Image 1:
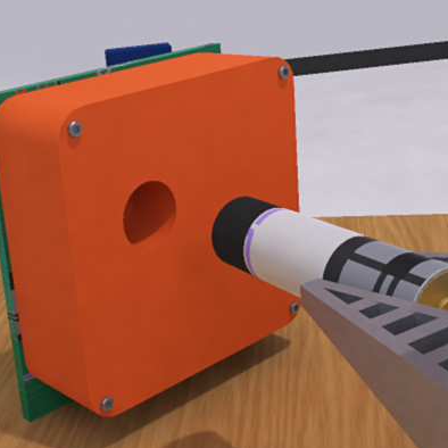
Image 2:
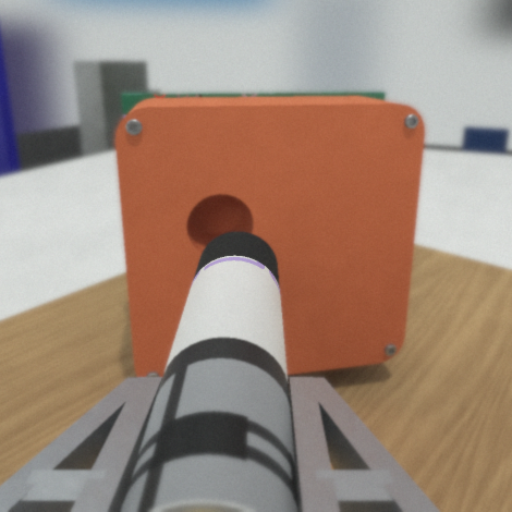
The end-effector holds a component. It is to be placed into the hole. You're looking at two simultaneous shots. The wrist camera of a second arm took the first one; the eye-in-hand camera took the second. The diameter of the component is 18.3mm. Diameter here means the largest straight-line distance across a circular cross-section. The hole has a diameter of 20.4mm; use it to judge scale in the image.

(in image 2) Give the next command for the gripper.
Swing the component's rear end 9.7 degrees to the right and 2.4 degrees further from the camera, pivoting on its tip. Shift the component 0.0016 m to the left and 0.0019 m further from the camera. Then guide it straight in.
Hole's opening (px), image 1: [150, 215]
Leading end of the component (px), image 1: [239, 230]
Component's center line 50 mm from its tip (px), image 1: [385, 289]
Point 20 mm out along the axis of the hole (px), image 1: [199, 229]
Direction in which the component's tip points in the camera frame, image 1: [-0.47, -0.20, 0.86]
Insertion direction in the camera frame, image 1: [-0.62, -0.16, 0.77]
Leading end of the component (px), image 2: [238, 267]
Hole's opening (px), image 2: [220, 226]
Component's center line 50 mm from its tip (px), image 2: [219, 445]
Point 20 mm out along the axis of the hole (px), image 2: [227, 252]
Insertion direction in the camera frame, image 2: [-0.18, -0.26, 0.95]
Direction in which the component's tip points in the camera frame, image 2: [-0.01, -0.26, 0.96]
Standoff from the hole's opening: 0.0339 m
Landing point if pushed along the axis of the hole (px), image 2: [224, 219]
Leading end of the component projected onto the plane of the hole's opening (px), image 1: [152, 206]

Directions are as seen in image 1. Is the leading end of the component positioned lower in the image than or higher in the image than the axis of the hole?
Higher

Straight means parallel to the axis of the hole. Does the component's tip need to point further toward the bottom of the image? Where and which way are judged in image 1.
Yes

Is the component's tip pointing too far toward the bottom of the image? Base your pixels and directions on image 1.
No
